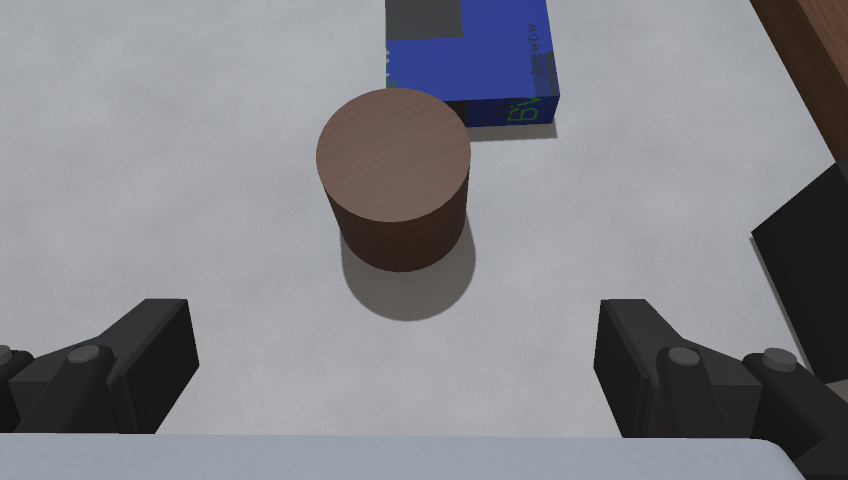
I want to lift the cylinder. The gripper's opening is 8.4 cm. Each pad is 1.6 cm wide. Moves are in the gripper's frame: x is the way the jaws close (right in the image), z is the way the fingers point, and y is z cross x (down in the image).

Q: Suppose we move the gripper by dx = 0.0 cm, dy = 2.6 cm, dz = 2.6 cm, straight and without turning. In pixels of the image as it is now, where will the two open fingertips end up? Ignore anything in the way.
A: (248, 366) and (562, 367)

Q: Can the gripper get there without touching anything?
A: Yes.

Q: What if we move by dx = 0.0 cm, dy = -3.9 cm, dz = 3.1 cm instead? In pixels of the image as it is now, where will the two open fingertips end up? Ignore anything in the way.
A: (219, 120) and (580, 117)

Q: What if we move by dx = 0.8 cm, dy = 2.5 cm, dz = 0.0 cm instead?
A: (247, 428) and (622, 430)
